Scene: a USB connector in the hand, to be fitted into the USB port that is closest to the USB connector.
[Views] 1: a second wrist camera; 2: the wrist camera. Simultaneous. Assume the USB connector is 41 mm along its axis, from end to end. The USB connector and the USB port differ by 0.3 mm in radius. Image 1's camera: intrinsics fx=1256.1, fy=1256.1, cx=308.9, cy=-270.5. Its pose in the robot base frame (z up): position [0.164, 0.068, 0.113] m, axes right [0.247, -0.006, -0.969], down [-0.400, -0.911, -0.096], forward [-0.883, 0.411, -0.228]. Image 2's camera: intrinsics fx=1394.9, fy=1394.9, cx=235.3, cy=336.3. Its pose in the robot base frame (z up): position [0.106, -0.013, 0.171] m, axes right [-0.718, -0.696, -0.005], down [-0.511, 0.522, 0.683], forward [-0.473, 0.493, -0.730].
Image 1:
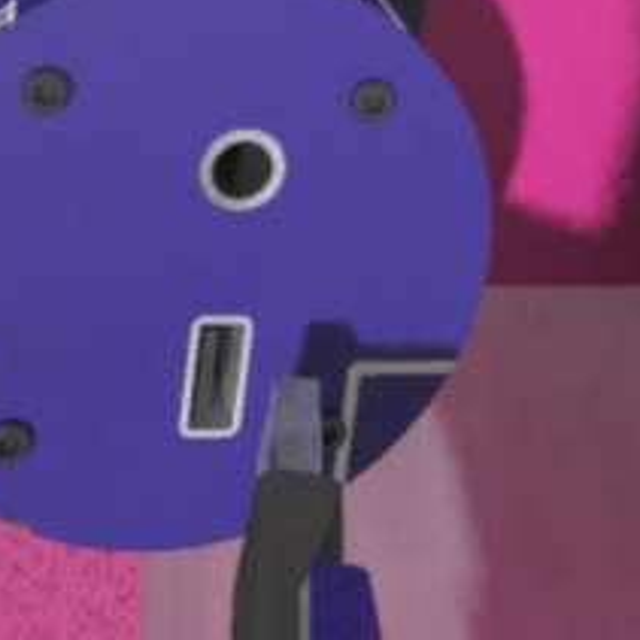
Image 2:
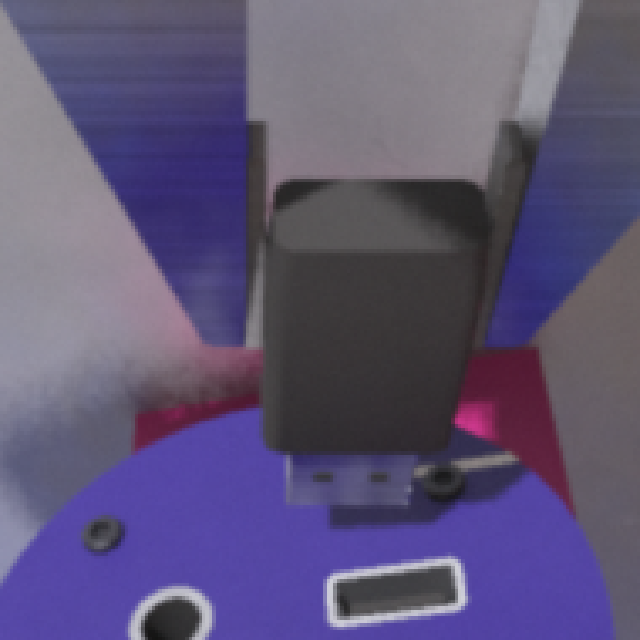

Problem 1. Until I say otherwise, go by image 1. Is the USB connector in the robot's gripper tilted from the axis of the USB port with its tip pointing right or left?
Right
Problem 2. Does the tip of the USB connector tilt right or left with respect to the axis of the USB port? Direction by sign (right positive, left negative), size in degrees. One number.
14.3
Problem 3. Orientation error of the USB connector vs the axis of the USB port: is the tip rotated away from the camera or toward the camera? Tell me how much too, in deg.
Toward, 9.4°
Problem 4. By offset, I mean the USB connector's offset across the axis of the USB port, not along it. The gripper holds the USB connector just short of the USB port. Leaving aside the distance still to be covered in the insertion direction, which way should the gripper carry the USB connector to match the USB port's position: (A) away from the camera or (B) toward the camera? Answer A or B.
A
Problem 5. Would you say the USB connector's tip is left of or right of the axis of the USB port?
Right
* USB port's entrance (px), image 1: (216, 376)
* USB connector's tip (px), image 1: (288, 420)
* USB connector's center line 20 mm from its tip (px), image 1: (285, 623)
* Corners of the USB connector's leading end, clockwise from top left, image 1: (276, 372), (321, 378), (301, 466), (257, 460)
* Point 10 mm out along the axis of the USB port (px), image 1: (230, 441)
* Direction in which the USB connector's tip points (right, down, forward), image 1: [0.00, -0.35, 0.94]
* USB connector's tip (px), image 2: (346, 487)
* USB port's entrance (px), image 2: (395, 592)
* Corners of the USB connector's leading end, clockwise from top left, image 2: (286, 467), (404, 467), (408, 506), (287, 506)
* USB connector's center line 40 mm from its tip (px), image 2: (379, 222)
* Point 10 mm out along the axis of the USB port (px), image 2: (378, 531)
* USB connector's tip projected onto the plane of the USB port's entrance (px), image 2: (365, 552)
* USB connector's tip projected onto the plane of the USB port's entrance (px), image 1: (269, 352)
